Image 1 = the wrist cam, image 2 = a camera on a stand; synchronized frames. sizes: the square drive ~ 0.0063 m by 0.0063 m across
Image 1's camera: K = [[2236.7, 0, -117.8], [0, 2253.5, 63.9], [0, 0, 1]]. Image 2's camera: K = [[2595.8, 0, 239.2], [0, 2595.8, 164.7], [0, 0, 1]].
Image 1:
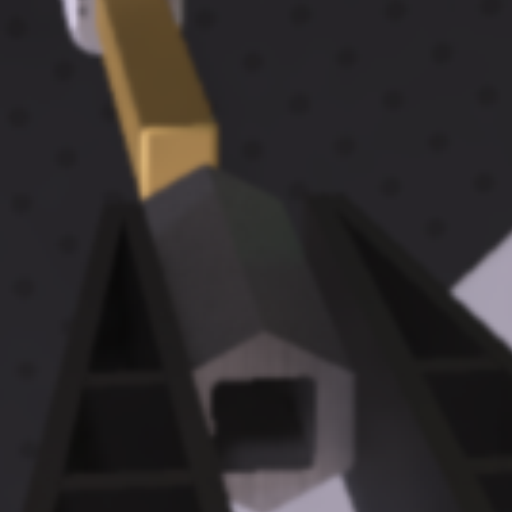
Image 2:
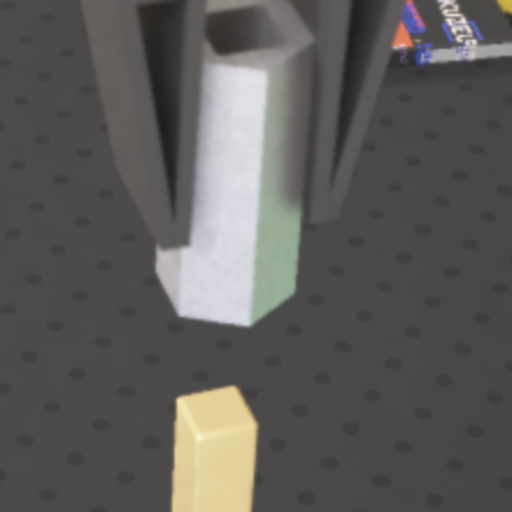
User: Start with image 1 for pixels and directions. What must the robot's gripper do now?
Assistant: It's lined up and straight, so push it straight on.
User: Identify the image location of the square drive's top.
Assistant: (179, 164)
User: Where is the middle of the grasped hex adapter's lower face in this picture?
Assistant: (204, 242)
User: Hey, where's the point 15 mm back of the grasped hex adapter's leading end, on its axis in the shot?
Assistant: (232, 329)
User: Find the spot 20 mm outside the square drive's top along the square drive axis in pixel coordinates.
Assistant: (212, 265)
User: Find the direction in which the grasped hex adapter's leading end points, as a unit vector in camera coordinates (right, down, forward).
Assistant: [0.00, -0.33, 0.94]
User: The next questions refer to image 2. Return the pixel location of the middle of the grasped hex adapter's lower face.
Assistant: (225, 284)
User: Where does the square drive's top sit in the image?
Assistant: (217, 409)
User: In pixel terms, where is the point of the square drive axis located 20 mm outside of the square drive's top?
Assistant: (227, 249)
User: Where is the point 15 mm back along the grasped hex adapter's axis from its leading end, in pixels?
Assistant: (232, 156)
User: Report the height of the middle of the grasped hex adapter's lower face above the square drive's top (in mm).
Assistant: 15.8
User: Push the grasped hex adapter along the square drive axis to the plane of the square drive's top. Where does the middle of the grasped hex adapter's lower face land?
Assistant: (217, 409)
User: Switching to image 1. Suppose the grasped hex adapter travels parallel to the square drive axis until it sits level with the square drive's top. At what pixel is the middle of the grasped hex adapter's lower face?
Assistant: (179, 164)
